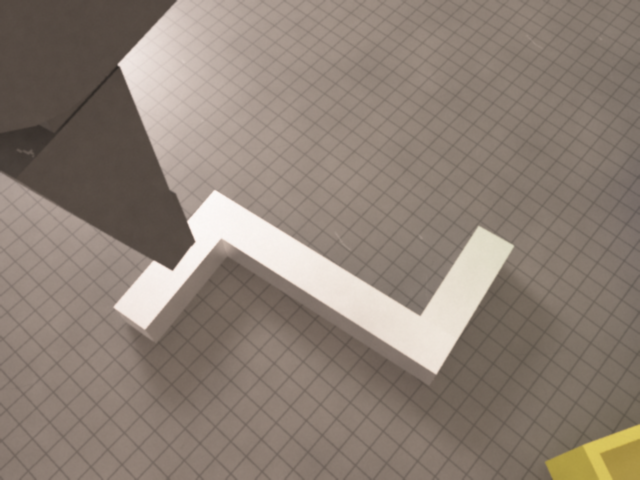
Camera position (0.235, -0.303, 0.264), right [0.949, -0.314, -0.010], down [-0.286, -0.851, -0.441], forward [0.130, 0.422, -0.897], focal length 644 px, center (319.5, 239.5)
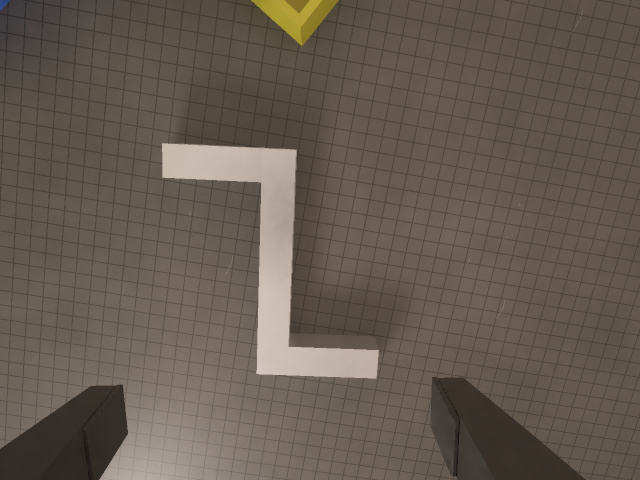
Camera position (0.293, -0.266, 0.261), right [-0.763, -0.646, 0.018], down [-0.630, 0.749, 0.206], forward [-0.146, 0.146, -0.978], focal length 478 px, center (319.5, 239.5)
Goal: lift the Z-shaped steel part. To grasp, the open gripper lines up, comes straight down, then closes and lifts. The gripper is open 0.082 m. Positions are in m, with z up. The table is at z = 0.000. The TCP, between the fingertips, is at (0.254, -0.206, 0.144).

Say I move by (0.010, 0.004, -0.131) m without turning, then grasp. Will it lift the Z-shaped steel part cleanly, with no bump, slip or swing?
Yes

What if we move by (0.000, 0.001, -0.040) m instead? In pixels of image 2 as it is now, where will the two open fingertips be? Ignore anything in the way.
(167, 348) and (401, 343)

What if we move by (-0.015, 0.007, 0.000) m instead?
(155, 459) and (452, 451)

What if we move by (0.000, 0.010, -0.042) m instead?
(153, 364) and (383, 359)

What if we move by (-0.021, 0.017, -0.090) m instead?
(214, 353) and (390, 349)
